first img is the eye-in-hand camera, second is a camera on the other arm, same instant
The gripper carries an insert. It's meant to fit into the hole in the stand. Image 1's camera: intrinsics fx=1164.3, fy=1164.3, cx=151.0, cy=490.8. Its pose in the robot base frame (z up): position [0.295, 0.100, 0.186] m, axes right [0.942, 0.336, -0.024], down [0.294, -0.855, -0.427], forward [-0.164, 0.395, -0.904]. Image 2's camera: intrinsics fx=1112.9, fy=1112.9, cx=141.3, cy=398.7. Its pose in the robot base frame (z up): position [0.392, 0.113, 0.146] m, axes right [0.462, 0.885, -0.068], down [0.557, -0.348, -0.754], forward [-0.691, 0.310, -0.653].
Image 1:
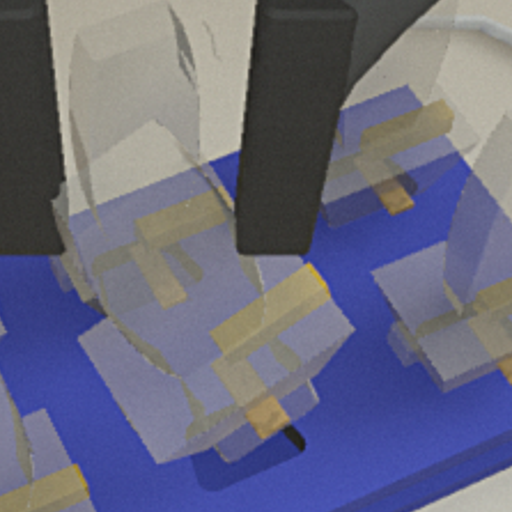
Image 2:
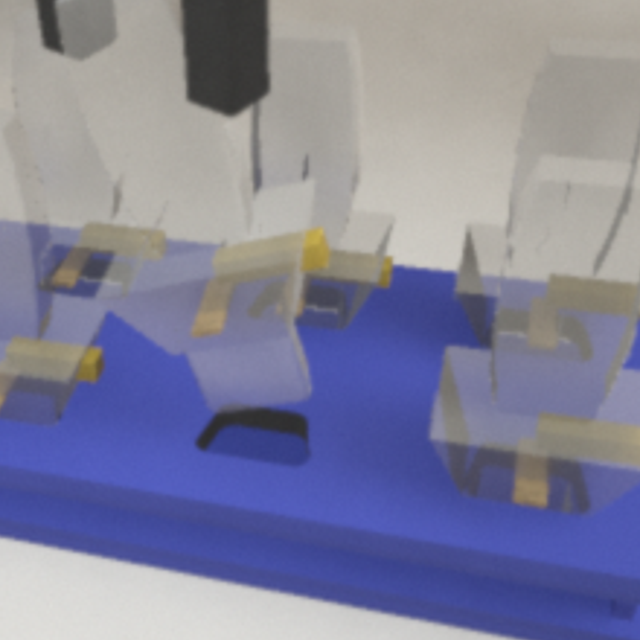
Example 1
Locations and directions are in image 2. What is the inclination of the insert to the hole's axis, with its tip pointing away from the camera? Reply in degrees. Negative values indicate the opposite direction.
-4

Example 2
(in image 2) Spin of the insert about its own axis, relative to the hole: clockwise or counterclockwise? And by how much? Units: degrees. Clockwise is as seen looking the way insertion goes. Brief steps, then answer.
Across its tip, its midline runs from (218, 392) to (311, 379)
Matched to the hole, that would run from (218, 390) to (311, 381)
So it's rolled about 4° counterclockwise
=> 4 degrees counterclockwise

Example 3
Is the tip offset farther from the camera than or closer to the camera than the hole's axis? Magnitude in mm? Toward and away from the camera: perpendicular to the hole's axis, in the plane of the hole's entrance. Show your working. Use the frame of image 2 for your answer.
Image 2: tip at (264, 386), hole at (257, 432)
Image 1: tip at (256, 408), hole at (240, 440)
Let g be the gap along the axis, d the offset away from image 2's camera, and s the offset to the right in image 2
s ≈ 1.1 mm
In image 2 it looks 7.4 mm out along the axis: 0.73 g + 0.68 d = 7.4
In image 1 it looks 2.0 mm across the axis (right is positive): -0.71 d + 0.71 s = 2.0
Solving: g = 11.7 mm, d = -1.7 mm
=> 1.7 mm closer

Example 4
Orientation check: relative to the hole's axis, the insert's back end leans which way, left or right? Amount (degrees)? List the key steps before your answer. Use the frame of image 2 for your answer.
Tip at (264, 386)
50 mm back along its center line: (154, 101)
If it were straight, that would be at (265, 91)
The difference has a component of 113.0 px left
At about 7.6 px/mm, that's 113.0 / 7.6 = 14.9 mm
Its back end leans asin(14.9 / 50) = 17° that way, so its tip points right
=> 17 degrees left

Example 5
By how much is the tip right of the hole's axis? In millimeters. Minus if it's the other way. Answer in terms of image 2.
1.1

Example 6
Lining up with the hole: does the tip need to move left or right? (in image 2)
left
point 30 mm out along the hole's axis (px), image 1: (249, 339)
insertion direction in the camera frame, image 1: [0.02, 0.43, 0.90]
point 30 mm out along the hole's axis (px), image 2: (257, 285)
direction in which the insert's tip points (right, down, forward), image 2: [0.36, 0.76, 0.55]
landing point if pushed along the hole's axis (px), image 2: (263, 439)
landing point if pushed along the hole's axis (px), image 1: (252, 443)

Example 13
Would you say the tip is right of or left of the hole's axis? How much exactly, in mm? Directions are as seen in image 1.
2.0 mm right

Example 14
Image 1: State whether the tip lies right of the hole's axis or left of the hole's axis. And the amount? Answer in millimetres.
2.0 mm right

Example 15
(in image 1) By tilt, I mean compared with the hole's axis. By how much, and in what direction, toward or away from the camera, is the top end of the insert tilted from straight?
10° toward the camera
